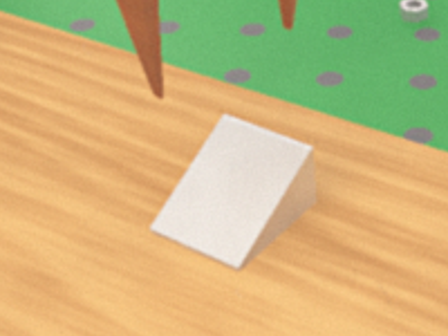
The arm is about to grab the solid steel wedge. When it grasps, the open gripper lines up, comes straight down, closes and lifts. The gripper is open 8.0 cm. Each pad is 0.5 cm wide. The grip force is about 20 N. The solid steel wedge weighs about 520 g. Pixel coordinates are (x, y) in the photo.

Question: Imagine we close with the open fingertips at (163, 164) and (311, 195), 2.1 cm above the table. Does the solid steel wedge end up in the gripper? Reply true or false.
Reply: false
